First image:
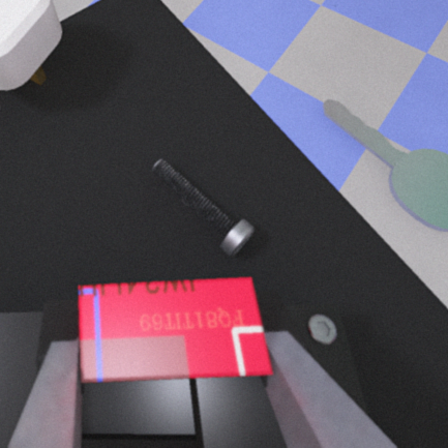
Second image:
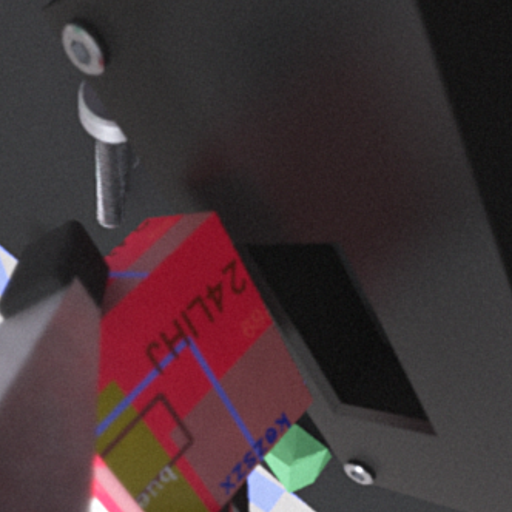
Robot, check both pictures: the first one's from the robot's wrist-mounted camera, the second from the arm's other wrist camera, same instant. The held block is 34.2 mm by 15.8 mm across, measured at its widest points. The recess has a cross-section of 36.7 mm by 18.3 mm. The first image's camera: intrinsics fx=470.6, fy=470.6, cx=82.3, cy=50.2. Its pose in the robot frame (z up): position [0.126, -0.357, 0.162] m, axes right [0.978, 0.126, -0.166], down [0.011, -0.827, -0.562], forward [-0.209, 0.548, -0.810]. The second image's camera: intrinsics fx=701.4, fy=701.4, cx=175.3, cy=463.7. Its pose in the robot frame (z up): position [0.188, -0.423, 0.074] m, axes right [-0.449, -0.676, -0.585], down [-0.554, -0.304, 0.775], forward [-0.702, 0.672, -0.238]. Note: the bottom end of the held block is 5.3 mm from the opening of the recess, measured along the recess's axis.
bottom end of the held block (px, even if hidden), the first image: (158, 340)
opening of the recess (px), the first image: (115, 392)
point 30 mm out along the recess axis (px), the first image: (98, 396)
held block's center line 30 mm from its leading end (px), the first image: (168, 329)
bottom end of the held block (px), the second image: (235, 310)
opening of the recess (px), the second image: (336, 344)
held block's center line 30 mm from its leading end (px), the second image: (102, 447)
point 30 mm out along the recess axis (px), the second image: (225, 497)
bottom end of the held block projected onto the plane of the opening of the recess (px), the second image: (254, 285)
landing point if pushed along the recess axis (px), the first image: (158, 342)

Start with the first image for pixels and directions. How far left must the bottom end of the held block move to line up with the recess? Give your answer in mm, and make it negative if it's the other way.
11.5

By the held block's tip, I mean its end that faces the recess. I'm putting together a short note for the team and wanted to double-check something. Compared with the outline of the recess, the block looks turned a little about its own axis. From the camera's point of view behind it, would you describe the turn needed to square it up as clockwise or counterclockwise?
Clockwise

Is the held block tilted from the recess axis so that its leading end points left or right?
left

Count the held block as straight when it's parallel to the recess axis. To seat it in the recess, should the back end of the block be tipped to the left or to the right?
left

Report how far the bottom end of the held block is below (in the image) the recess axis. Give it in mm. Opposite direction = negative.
-10.4

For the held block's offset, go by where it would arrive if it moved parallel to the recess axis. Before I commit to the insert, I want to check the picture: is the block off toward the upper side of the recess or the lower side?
It's off toward the upper side in the picture.

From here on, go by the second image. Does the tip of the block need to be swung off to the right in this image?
No.

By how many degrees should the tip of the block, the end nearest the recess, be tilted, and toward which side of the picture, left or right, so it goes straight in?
5° to the left

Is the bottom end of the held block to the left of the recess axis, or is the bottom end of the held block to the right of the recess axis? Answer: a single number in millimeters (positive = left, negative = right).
15.5

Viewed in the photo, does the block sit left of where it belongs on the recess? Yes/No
Yes
